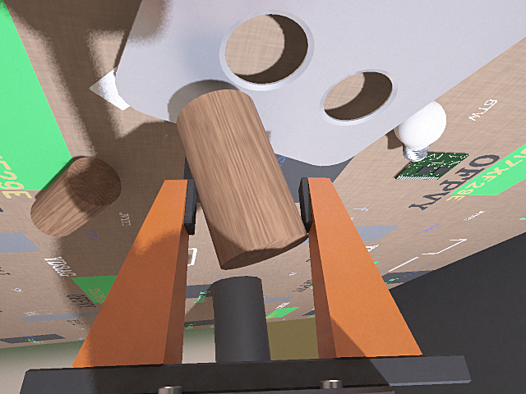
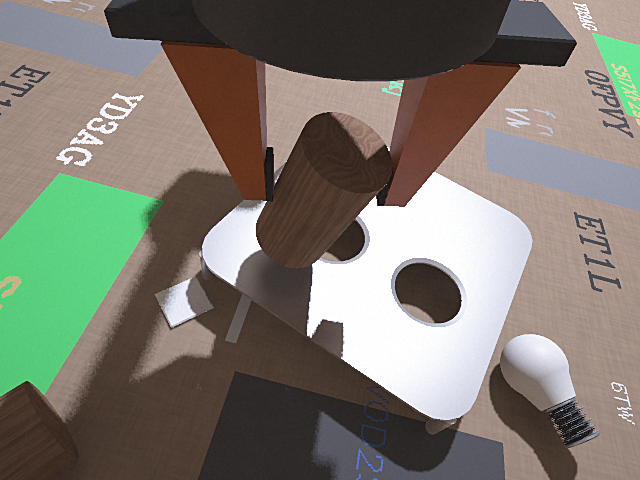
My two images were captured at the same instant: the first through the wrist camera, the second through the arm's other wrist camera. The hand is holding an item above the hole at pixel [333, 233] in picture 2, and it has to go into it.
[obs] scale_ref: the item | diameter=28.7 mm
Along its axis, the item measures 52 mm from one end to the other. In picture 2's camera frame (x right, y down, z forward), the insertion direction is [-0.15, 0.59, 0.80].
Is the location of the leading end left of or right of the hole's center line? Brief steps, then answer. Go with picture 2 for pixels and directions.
Leading end at (291, 234), hole at (333, 233)
Gap along the axis ≈ 14.1 mm
Pushed straight in, it lands at (288, 254)
Its miss has a component of 39.1 px left
Scale that way ≈ 2.33 px/mm
Offset = 39.1 / 2.33 = 16.8 mm
Final answer: Left
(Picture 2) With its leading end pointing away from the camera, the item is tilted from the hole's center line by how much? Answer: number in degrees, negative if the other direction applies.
5
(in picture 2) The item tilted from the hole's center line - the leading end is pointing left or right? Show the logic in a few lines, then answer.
Leading end at (291, 234)
50 mm back along its center line: (346, 154)
If it were straight, that would be at (308, 132)
The difference has a component of 41.7 px right
At about 3.45 px/mm, that's 41.7 / 3.45 = 12.1 mm
Its back end leans asin(12.1 / 50) = 14° that way, so its leading end points left
Final answer: Left
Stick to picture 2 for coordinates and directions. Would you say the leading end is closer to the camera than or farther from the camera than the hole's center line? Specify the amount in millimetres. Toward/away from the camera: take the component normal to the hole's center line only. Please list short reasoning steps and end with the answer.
Picture 2: leading end at (291, 234), hole at (333, 233)
Picture 1: leading end at (216, 117), hole at (267, 55)
Let g be the gap along the axis, d the offset away from picture 2's camera, and s the offset to the right in picture 2
s ≈ -16.8 mm
In picture 2 it looks -5.2 mm out along the axis: 0.63 g + 0.78 d + 0.06 s = -5.2
In picture 1 it looks 16.5 mm out along the axis: 0.65 g - 0.71 d + 0.28 s = 16.5
Solving: g = 14.2 mm, d = -16.9 mm
Final answer: 16.9 mm closer
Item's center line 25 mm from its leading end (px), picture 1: (238, 177)
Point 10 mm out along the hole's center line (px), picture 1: (270, 76)
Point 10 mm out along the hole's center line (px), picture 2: (337, 218)
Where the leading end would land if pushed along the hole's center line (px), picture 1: (214, 88)
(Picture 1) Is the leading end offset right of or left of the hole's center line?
Left
